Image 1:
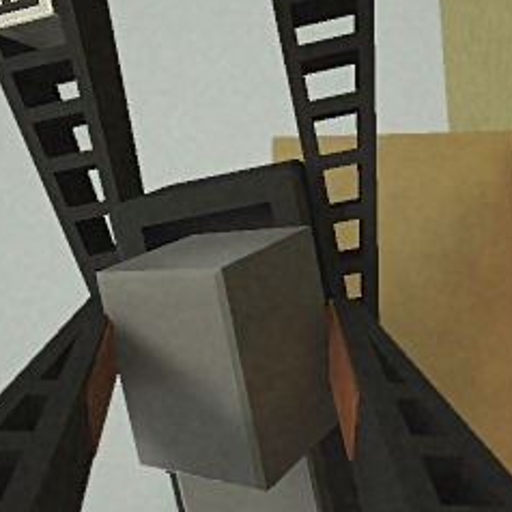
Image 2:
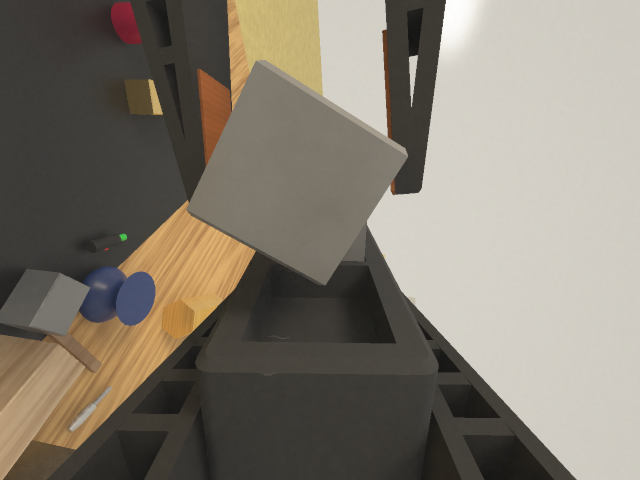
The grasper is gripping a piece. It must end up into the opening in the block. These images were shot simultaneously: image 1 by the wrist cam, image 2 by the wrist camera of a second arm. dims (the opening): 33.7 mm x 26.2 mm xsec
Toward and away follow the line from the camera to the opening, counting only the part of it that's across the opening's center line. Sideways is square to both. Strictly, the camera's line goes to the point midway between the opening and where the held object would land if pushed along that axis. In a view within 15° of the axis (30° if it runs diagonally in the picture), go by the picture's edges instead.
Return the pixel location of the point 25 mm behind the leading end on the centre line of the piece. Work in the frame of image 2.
(333, 118)
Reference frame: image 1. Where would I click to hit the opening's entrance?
(222, 297)
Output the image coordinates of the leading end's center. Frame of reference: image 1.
(268, 319)
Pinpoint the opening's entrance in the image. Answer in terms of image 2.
(319, 294)
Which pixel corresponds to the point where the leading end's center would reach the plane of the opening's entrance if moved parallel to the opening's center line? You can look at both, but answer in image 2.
(274, 289)
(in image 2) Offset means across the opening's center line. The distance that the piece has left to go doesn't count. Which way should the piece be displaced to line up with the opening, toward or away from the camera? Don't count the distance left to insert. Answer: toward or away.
toward
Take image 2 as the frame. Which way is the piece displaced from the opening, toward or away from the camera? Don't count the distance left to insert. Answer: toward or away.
away
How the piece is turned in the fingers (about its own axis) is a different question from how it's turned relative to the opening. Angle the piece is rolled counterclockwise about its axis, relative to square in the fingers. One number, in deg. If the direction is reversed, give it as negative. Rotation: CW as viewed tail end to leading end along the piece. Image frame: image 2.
15
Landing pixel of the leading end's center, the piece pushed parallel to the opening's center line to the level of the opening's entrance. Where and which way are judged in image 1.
(274, 298)
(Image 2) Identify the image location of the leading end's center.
(271, 227)
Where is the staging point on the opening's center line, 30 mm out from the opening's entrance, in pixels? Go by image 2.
(321, 152)
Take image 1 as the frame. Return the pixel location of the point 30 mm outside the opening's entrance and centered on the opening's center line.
(194, 344)
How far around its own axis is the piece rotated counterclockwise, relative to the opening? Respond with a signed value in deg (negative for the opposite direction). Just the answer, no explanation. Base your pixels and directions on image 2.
-1
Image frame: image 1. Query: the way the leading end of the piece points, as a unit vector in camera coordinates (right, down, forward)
[0.59, -0.23, 0.78]
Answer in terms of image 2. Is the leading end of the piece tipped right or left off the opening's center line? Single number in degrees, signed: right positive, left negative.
-29
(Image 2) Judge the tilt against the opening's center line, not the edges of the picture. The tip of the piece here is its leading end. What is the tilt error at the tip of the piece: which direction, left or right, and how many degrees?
Left, 29°
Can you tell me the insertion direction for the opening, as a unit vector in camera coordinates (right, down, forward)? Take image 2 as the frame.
[-0.01, 0.95, 0.31]
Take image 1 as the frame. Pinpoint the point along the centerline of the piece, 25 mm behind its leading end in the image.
(176, 376)
